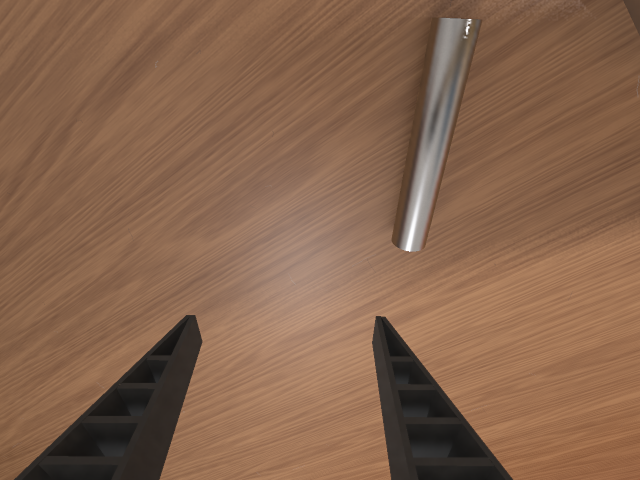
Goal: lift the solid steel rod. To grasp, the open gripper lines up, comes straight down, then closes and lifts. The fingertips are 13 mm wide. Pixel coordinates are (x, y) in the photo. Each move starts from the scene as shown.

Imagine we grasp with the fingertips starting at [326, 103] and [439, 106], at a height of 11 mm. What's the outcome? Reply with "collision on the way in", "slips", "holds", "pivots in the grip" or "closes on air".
collision on the way in

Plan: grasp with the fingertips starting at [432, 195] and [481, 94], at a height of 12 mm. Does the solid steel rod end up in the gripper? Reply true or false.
false

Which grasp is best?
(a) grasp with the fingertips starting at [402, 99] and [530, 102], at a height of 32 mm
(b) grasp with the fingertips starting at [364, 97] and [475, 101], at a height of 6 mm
(b)
